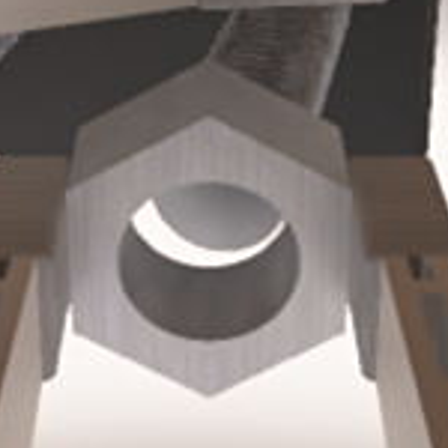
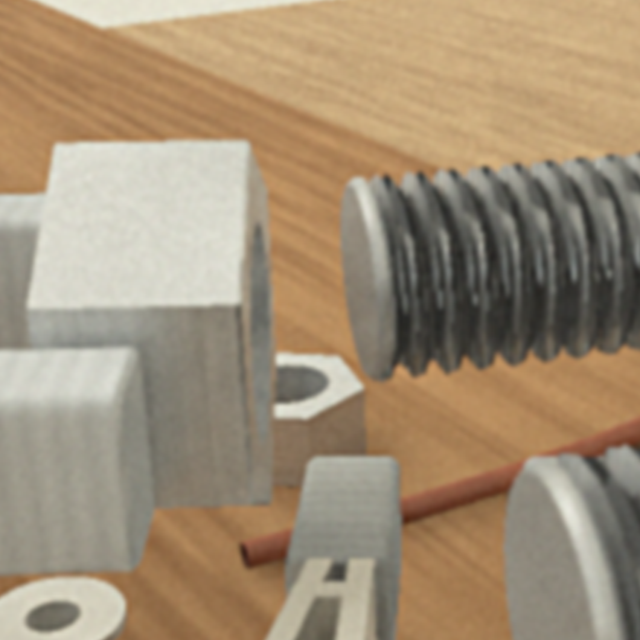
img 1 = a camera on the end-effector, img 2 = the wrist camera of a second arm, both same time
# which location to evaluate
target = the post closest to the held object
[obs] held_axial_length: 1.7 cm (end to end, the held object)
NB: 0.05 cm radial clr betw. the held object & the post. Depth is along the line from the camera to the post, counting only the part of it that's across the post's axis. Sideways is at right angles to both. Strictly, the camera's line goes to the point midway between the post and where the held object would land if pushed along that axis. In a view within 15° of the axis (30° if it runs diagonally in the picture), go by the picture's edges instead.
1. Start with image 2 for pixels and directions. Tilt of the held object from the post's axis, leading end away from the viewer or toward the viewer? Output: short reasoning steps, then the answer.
If it were straight, the held object would be seen about 85° from end-on
It's seen about 95° from end-on
Its tail end leans 95 - 85 = 10° away from the viewer, so its leading end points toward the viewer
Answer: Toward
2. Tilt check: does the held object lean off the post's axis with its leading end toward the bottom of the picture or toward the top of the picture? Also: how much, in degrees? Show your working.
Leading end at (261, 332)
10 mm back along its center line: (153, 335)
If it were straight, that would be at (152, 344)
The difference has a component of 9.1 px toward the top of the picture
At about 10.79 px/mm, that's 9.1 / 10.79 = 0.8 mm
Its tail end leans asin(0.8 / 10) = 5° that way, so its leading end points toward the bottom of the picture
Answer: Down, 5°
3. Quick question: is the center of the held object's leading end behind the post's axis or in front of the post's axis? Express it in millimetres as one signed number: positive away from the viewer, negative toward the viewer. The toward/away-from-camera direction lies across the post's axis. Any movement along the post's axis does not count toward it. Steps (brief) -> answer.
Image 2: leading end at (261, 332), post at (358, 280)
Image 1: leading end at (209, 193), post at (217, 191)
Let g be the gap along the axis, d the offset away from image 2's camera, and s the offset downward in image 2
s ≈ 3.9 mm
In image 2 it looks 9.5 mm out along the axis: 0.99 g + 0.16 d = 9.5
In image 1 it looks -0.9 mm across the axis (right is positive): 0.74 d - 0.67 s = -0.9
Solving: g = 9.2 mm, d = 2.3 mm
Answer: 2.3
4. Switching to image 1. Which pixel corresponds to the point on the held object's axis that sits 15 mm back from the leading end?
(209, 254)
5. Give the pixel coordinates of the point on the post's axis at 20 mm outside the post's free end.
(185, 266)
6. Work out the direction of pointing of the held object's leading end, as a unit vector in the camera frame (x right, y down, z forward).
[0.00, -0.36, 0.93]
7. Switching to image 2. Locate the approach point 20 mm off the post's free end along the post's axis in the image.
(140, 303)
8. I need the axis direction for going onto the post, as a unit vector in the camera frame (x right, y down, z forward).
[0.97, -0.11, 0.23]
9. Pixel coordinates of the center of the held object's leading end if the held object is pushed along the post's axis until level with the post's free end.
(358, 321)
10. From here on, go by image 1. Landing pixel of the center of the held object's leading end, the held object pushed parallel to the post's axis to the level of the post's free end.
(223, 161)
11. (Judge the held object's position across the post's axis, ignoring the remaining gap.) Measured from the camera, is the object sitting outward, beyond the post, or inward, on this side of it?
Inward
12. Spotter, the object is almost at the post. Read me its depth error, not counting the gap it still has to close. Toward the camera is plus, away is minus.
+4.4 mm
